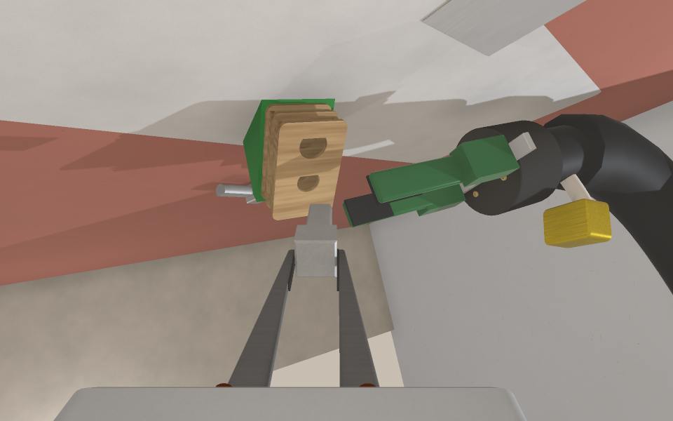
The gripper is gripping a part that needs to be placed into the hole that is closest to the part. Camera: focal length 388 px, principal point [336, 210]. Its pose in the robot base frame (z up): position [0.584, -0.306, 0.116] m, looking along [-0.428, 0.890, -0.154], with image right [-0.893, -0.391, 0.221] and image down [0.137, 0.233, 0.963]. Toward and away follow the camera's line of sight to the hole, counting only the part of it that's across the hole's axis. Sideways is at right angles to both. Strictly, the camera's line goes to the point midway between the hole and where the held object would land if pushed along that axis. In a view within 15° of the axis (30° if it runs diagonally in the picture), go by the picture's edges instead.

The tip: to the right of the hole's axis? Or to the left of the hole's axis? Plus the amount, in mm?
left, 3.4 mm
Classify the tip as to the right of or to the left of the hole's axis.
left
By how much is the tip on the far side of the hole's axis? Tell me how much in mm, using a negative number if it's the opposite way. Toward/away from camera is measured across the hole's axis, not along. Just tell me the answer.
-8.0
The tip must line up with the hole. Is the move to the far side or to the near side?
far side
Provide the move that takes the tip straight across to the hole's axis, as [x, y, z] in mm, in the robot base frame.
[-7.3, 3.6, 3.0]
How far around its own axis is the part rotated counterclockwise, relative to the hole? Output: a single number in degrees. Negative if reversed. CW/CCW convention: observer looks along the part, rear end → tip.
6
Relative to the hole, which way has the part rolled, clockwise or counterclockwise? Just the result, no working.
counterclockwise
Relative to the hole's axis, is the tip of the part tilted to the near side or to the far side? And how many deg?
far side, 27°
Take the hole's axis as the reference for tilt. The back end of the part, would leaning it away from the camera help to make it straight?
Yes
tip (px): [320, 210]
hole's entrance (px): [308, 182]
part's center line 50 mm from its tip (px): [316, 250]
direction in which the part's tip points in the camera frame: [0.00, -0.39, 0.92]
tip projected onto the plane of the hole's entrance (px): [299, 177]
